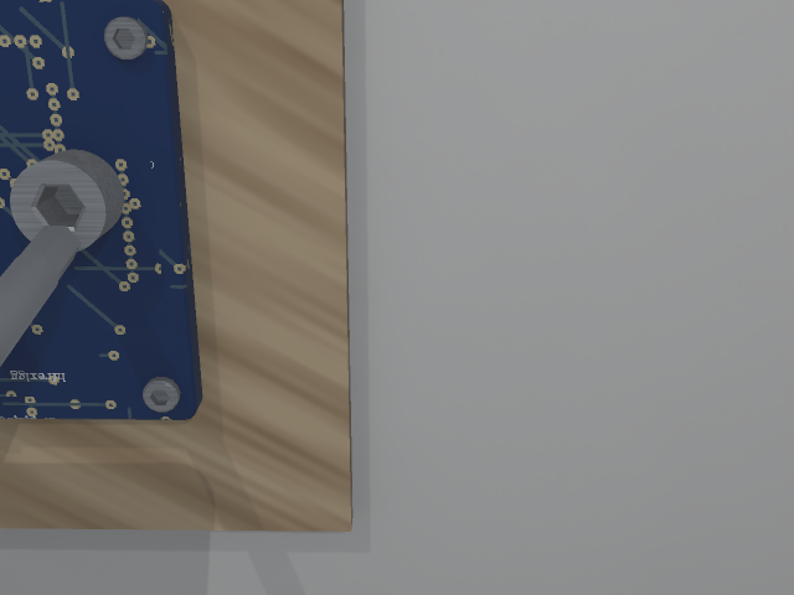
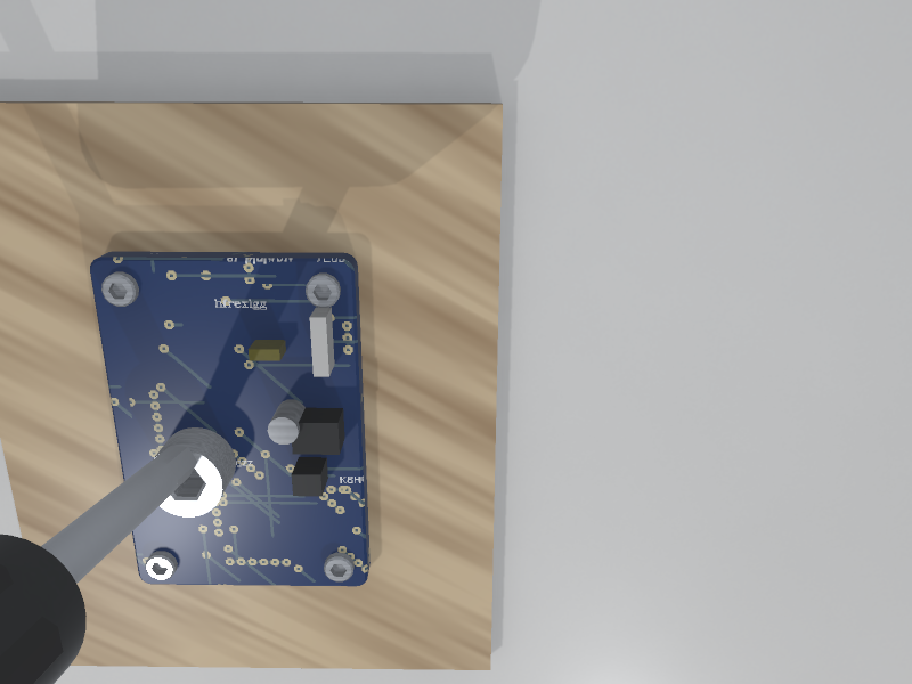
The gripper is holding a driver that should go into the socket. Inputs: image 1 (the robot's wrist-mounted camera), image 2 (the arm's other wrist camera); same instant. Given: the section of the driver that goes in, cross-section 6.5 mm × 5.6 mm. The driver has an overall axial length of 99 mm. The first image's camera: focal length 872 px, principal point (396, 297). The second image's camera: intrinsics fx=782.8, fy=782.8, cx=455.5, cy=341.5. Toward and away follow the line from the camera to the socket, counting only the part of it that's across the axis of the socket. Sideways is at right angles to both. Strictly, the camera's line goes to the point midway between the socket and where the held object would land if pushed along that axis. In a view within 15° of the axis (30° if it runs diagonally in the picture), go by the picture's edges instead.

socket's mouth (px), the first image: (58, 207)
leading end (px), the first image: (59, 241)
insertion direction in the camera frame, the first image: [0.01, -0.34, 0.94]
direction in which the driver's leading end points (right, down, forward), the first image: [0.01, -0.51, 0.86]
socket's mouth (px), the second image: (183, 483)
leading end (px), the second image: (180, 460)
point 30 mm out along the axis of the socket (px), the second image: (113, 589)
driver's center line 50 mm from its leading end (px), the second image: (22, 596)
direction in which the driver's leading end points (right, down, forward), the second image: [0.02, -0.16, 0.99]
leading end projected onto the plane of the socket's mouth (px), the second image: (181, 459)
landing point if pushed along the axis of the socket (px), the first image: (61, 240)
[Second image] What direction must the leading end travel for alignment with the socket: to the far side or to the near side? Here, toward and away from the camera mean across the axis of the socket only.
far side
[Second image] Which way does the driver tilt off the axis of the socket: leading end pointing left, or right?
right
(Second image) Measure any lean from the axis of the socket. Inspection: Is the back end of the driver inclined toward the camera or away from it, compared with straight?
The back end is inclined 8° toward the camera.
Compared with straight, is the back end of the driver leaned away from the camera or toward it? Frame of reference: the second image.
Toward the camera
